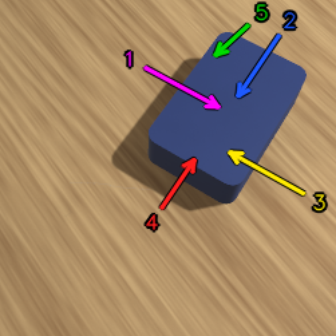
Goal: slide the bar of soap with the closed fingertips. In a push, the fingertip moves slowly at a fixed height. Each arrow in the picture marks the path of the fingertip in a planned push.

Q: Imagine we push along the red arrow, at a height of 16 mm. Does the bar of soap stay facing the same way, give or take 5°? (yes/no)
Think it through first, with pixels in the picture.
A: The push goes from (161, 207) to (194, 159).
In the picture, it goes mostly up.
The center of mass is at (226, 114).
The push's line passes through the center of mass.
Pushing up, through the center of mass, slides it with almost no turn.
Answer: yes
